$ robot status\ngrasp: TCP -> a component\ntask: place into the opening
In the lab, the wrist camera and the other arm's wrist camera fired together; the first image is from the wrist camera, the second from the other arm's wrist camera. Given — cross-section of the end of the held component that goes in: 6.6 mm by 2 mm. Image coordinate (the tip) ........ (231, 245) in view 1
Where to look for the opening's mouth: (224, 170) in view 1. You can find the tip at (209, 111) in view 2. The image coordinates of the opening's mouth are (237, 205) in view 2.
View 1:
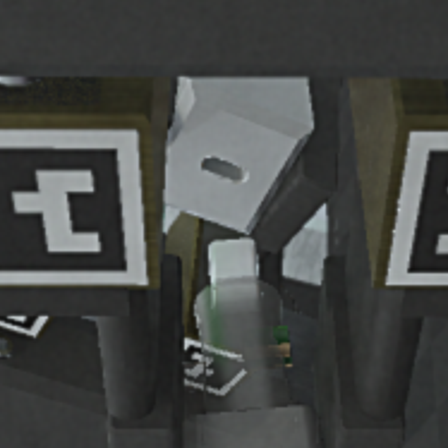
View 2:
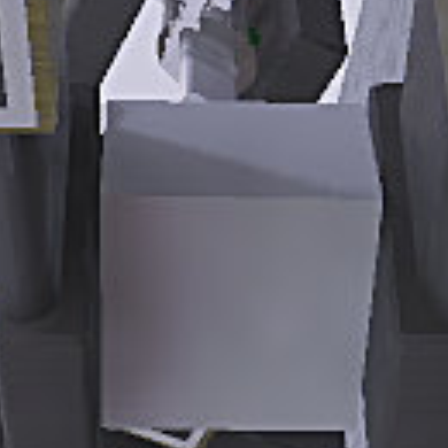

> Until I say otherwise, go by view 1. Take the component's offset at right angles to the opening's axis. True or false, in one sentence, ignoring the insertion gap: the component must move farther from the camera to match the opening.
True, it must move farther from the camera.
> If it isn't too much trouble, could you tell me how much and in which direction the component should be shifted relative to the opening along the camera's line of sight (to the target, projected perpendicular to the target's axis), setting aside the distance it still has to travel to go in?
5.0 mm away from the camera
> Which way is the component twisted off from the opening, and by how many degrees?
Counterclockwise, 29°
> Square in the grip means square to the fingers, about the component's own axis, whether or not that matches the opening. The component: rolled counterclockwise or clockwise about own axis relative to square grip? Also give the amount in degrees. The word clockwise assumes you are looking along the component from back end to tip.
counterclockwise, 4°
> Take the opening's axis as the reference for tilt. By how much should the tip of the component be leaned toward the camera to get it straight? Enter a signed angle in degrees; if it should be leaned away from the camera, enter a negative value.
3°
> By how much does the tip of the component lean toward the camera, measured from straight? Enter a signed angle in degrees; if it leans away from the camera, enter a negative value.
-3°
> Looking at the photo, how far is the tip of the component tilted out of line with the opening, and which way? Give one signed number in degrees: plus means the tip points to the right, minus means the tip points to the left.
-2°
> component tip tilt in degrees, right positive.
-2
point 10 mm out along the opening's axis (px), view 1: (226, 210)
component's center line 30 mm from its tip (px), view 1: (246, 394)
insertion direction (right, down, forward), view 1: [-0.03, -0.74, 0.67]
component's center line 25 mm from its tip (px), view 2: (205, 12)
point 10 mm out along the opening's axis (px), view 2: (234, 145)
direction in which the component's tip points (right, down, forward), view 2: [0.01, 0.55, -0.84]
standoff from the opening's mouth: 24.3 mm
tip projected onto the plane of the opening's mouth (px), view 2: (214, 250)
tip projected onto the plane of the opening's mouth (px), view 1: (226, 143)
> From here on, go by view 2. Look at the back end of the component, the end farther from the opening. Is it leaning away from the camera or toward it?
Away
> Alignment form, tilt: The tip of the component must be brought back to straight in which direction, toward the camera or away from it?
The tip must be brought back 4° away from the camera.
